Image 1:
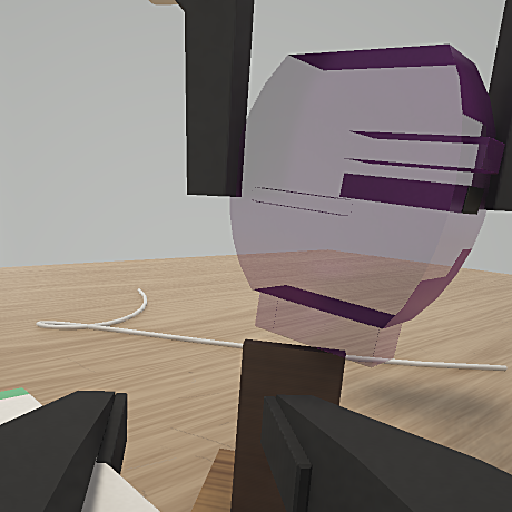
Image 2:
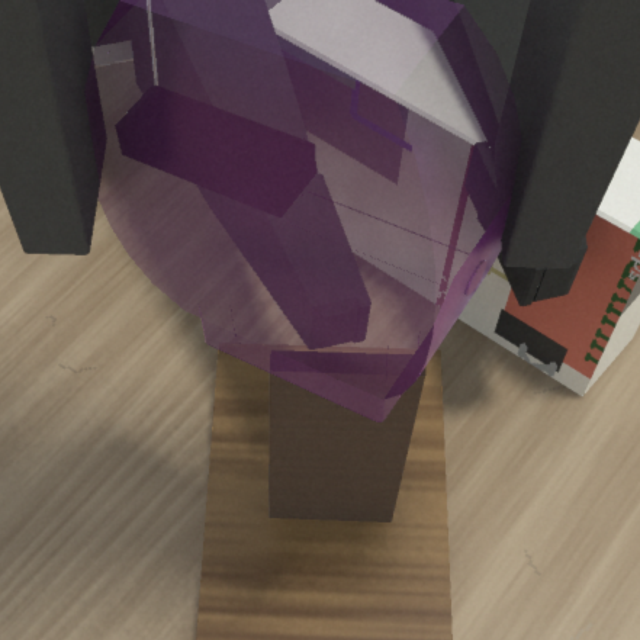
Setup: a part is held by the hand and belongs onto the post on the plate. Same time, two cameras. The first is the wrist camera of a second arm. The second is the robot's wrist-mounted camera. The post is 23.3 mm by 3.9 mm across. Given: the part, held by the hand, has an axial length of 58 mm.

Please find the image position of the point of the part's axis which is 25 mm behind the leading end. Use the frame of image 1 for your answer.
[342, 231]
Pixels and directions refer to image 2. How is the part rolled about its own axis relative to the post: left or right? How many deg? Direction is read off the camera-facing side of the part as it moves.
29 degrees left
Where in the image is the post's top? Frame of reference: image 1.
[293, 346]
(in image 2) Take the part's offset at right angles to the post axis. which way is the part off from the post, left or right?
left
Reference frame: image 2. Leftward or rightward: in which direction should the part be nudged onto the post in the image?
Rightward
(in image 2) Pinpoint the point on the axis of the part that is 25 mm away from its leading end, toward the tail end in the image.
[301, 237]
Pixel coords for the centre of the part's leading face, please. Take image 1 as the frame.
[320, 341]
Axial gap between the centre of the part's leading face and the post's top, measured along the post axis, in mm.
2 mm
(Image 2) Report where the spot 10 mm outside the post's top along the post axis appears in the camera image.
[352, 321]
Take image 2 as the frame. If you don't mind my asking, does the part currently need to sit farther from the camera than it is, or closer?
farther
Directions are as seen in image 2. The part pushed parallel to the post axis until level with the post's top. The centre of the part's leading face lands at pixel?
[308, 363]
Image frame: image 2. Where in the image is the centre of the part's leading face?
[309, 356]
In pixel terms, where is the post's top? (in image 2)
[347, 362]
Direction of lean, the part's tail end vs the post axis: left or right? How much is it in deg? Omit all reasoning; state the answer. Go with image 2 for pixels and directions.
4 degrees left
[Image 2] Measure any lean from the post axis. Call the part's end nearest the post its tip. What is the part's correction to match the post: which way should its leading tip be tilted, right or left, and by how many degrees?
Left, 4 degrees
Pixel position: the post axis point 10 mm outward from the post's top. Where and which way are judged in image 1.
[298, 304]
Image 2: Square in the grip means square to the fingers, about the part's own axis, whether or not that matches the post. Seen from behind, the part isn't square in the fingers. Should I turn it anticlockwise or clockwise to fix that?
anticlockwise
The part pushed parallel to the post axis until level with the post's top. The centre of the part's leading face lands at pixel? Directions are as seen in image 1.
[319, 349]
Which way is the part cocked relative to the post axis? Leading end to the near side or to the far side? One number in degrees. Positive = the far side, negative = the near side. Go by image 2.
-1
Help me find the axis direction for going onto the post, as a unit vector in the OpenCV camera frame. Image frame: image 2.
[0.02, 0.46, 0.89]
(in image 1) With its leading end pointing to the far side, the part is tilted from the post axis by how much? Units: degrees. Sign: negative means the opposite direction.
1
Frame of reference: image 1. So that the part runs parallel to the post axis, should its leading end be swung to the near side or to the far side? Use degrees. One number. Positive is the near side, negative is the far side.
1
